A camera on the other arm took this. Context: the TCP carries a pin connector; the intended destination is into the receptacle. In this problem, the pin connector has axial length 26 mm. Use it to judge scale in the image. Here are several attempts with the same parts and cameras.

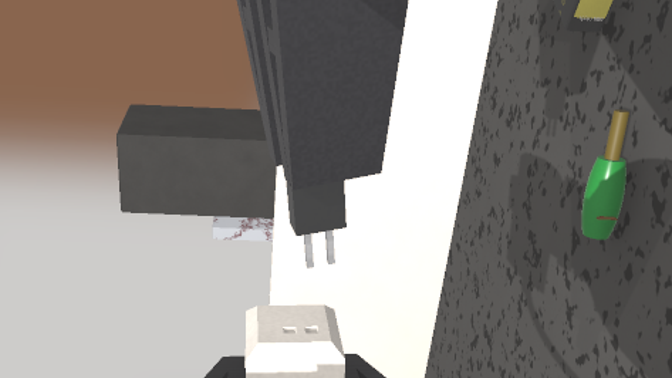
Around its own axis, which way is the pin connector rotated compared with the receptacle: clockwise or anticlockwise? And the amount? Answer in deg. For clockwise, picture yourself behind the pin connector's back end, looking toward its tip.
9 degrees anticlockwise

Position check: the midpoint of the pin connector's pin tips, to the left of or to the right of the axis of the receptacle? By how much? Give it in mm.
3.1 mm right

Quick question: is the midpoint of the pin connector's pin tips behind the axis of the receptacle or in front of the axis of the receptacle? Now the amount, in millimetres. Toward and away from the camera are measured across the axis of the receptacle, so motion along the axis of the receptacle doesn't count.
4.5 mm behind

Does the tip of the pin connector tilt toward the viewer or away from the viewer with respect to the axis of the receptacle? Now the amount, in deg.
7 degrees away

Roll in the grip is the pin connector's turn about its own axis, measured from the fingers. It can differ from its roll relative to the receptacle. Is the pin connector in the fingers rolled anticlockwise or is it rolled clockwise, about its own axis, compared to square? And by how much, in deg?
3 degrees clockwise

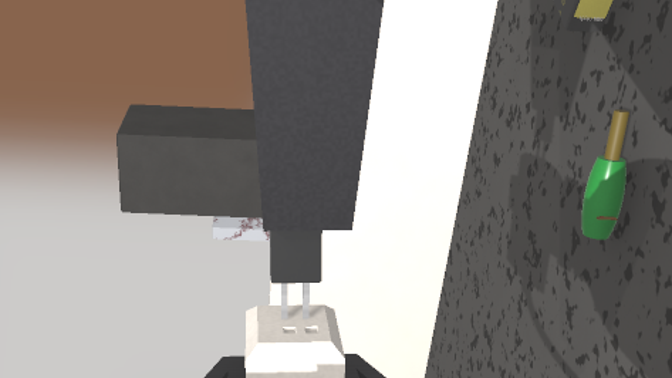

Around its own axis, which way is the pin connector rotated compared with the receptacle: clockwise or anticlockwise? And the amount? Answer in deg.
2 degrees anticlockwise

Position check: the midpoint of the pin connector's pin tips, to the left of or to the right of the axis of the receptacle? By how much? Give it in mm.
0.9 mm left

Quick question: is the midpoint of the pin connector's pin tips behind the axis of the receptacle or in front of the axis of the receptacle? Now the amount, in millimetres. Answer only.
3.7 mm behind

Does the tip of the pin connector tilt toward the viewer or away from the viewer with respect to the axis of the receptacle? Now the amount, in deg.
4 degrees toward

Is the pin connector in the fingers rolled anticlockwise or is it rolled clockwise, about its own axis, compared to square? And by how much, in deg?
2 degrees anticlockwise

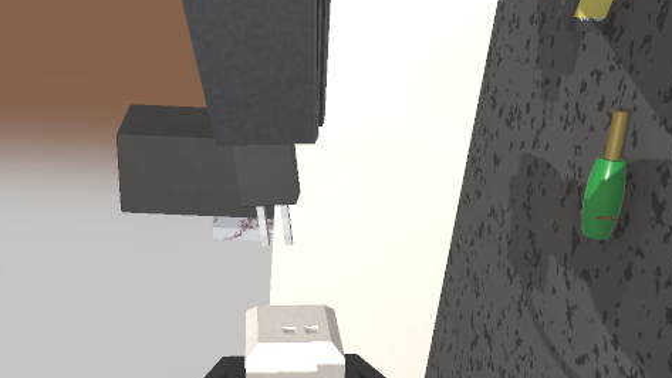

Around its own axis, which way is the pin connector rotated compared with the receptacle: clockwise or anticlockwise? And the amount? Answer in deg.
11 degrees clockwise

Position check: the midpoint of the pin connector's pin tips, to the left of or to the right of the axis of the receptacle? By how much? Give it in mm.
3.5 mm left

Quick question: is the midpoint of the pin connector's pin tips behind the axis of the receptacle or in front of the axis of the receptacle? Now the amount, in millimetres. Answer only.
3.1 mm in front

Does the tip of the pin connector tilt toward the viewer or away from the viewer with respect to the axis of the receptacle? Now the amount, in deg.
1 degree away

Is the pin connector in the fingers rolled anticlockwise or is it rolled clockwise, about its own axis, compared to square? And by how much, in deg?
0 degrees
